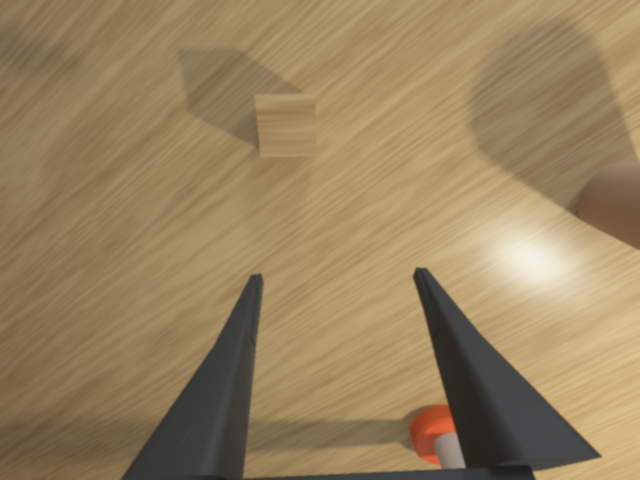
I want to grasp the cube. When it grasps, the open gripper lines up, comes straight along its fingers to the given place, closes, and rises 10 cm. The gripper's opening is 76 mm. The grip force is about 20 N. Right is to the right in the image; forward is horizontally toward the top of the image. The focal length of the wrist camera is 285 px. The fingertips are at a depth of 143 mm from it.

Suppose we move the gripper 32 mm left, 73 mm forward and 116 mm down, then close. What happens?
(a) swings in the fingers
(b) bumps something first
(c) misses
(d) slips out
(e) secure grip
e
